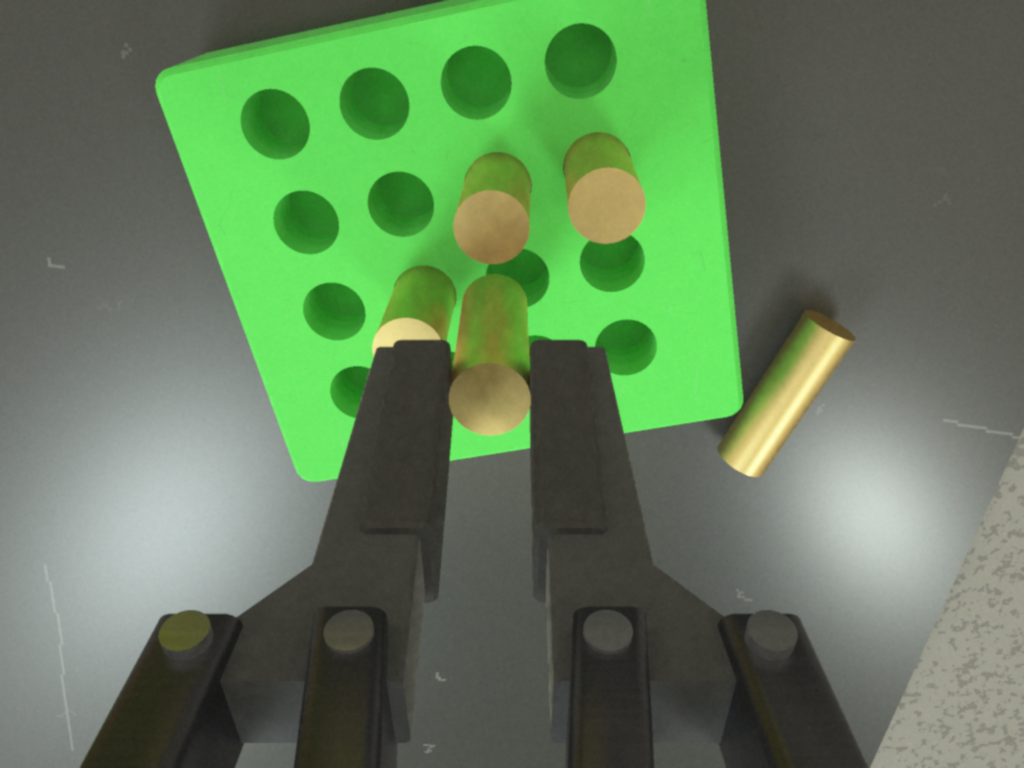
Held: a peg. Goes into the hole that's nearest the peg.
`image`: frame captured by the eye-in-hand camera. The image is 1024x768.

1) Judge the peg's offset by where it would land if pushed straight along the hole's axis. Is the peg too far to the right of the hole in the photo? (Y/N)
N
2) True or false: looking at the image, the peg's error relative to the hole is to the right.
False
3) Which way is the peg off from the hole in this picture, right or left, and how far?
Left, 3.5 mm
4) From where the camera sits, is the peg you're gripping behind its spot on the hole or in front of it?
Behind
